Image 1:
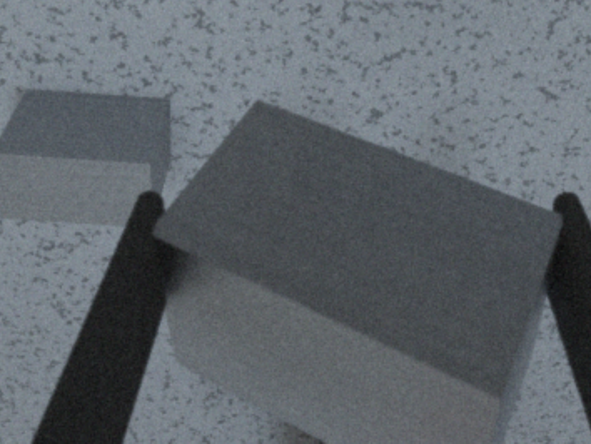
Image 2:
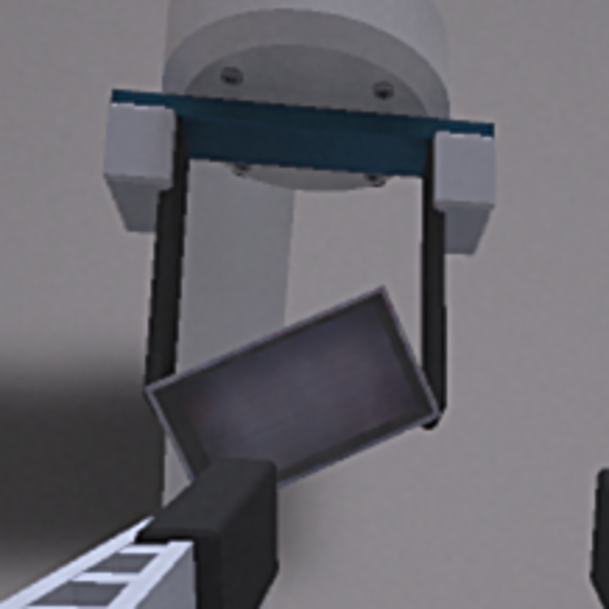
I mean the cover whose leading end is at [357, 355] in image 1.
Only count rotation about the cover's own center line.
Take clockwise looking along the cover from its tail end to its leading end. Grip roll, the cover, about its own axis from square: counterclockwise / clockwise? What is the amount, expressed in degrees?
Clockwise, 26.4°
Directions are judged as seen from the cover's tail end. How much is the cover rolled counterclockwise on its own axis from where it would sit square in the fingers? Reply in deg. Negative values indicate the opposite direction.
-26.4
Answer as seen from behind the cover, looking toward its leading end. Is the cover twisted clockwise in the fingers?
Yes
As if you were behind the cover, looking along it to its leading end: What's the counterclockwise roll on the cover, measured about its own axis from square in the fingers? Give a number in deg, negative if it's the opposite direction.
-26.4
